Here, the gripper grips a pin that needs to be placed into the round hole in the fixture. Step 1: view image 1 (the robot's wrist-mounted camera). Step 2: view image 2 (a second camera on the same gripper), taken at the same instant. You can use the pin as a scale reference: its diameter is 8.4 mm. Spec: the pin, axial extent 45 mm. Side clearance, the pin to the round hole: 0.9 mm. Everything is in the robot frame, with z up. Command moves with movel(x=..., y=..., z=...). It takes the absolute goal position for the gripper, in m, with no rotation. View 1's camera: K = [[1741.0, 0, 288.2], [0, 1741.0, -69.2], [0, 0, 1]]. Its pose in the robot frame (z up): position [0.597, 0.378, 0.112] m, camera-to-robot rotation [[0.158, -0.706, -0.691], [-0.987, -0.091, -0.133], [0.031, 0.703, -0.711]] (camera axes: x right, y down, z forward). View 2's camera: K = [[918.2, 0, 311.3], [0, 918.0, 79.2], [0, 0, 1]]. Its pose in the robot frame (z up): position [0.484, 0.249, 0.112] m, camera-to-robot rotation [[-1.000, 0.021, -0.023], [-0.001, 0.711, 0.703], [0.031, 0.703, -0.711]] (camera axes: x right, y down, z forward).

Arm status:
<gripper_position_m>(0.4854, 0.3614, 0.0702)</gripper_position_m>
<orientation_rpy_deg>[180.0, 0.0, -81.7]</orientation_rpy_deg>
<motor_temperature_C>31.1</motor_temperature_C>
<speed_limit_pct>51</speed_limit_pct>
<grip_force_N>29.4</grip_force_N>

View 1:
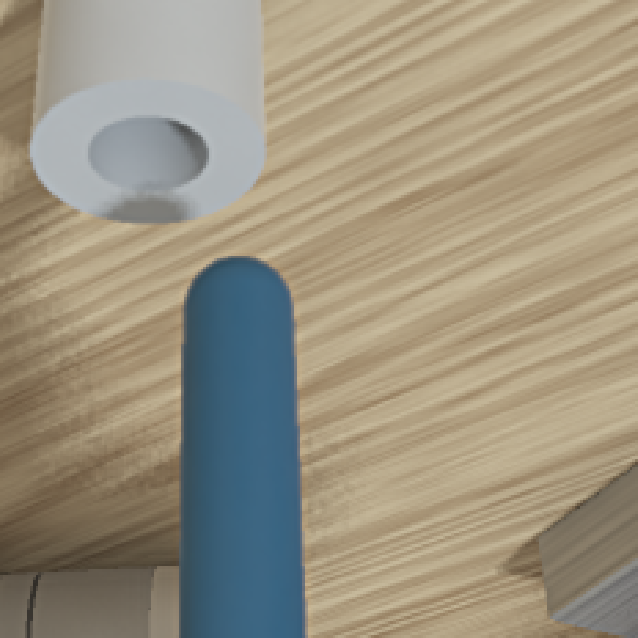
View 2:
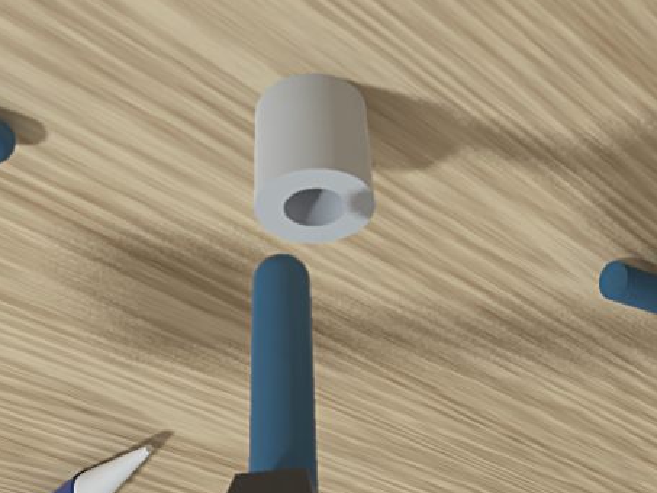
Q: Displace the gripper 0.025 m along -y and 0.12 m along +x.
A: movel(x=0.6054, y=0.3364, z=0.0702)
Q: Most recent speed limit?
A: 51%
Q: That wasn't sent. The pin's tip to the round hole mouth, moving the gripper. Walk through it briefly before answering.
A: Now at (0.4854, 0.3614, 0.0702)
Move by (-0.0054, 0.0067, -0.0142)
x: 0.4854 - 0.0054 = 0.4800
y: 0.3614 + 0.0067 = 0.3681
z: 0.0702 - 0.0142 = 0.0560
Answer: movel(x=0.4800, y=0.3681, z=0.0560)
